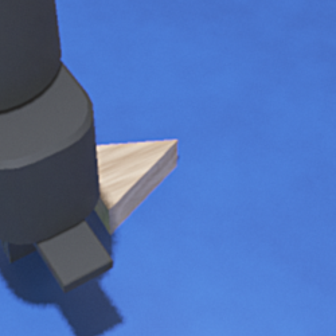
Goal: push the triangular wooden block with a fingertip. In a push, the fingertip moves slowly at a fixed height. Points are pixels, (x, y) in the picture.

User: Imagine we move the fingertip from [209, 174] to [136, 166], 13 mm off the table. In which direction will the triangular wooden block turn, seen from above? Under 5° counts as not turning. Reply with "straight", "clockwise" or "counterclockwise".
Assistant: counterclockwise
